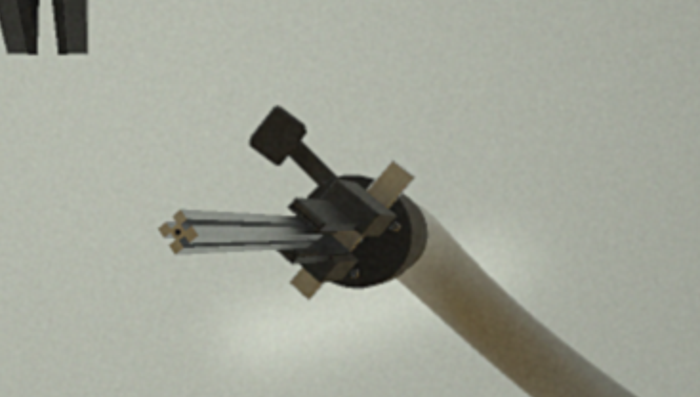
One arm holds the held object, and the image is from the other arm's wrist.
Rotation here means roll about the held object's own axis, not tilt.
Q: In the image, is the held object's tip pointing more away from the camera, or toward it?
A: Toward
